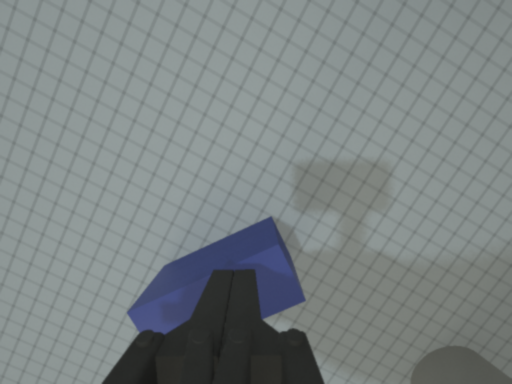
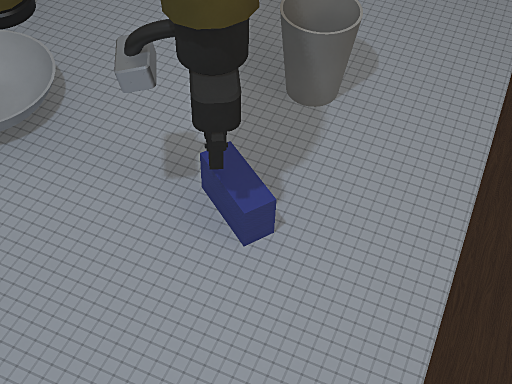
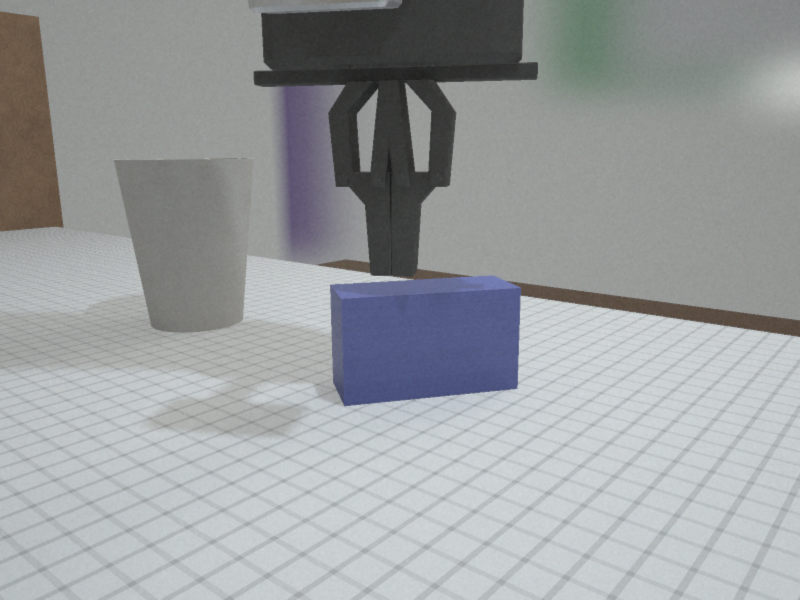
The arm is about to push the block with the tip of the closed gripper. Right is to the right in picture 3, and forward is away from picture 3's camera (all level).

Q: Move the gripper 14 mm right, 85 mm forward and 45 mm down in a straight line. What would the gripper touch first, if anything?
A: The block
